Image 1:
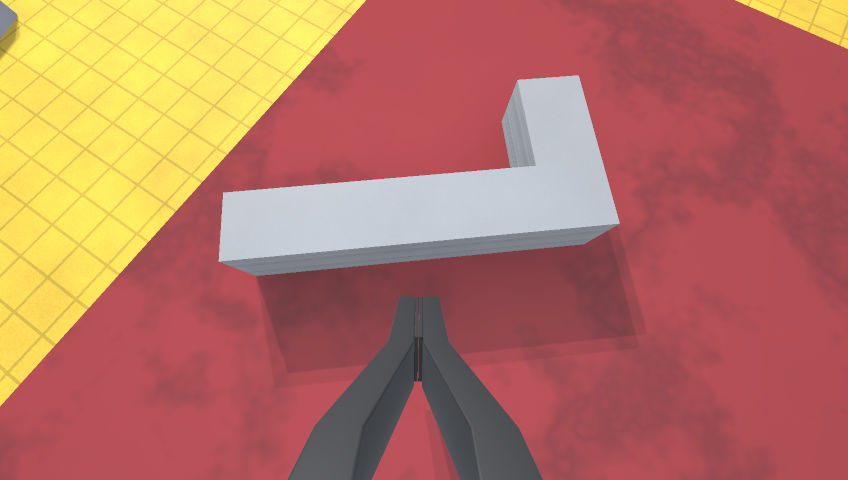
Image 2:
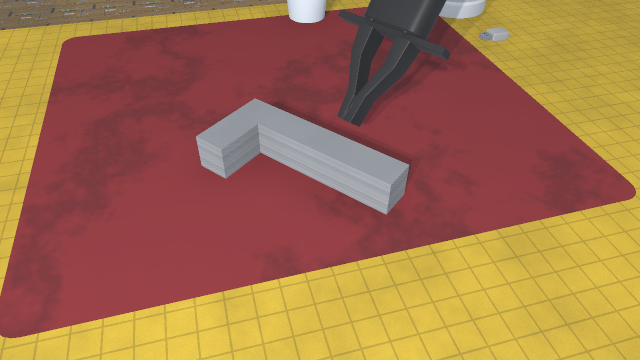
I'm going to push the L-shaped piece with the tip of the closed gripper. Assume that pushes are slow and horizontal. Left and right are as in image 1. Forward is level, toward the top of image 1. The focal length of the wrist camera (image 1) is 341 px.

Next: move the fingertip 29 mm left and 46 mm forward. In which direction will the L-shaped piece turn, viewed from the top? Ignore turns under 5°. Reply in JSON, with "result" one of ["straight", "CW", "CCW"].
{"result": "CW"}

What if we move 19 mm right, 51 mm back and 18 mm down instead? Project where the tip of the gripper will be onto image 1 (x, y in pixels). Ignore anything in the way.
[467, 453]
